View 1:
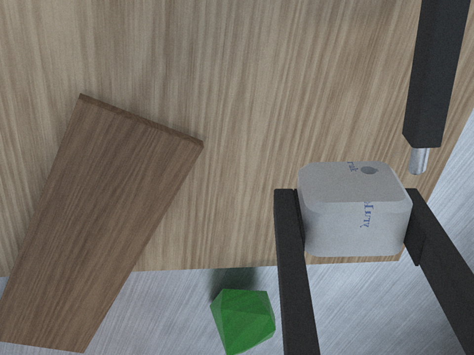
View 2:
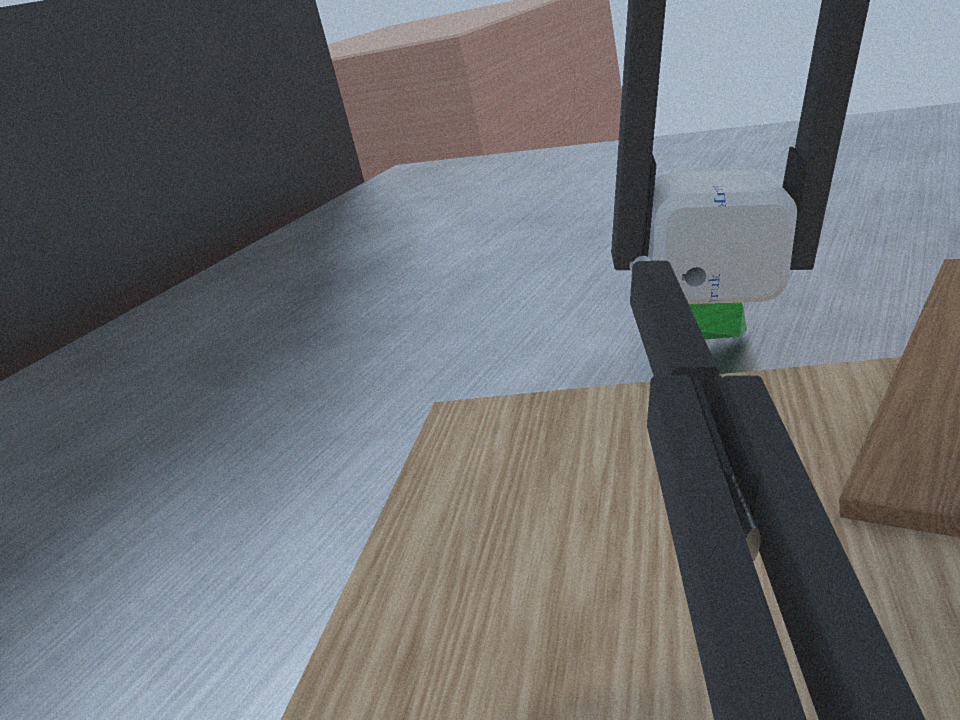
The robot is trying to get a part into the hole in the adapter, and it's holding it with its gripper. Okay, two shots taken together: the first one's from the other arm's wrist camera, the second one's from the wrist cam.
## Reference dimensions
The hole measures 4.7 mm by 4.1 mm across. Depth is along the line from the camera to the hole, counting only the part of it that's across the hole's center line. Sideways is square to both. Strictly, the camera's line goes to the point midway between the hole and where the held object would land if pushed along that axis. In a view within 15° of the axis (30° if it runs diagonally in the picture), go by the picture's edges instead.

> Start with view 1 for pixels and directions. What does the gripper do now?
Swing the part's back end 3 degrees right, pivoting on its tip. Move the part 11.5 mm left. Then slide it straight in.
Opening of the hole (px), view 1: [368, 170]
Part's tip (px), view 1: [414, 172]
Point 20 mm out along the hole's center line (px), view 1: [380, 100]
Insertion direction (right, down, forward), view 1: [0.02, 0.84, 0.55]
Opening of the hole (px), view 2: [695, 276]
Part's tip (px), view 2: [641, 263]
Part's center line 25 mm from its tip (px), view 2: [665, 324]
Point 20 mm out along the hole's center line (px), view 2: [715, 322]
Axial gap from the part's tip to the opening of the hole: 1.7 mm
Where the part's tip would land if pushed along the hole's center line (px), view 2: [640, 259]
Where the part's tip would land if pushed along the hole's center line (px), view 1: [413, 177]
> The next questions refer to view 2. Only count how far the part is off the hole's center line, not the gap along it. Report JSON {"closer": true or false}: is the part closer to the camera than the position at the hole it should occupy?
{"closer": true}
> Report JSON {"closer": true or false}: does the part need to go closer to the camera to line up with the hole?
{"closer": false}
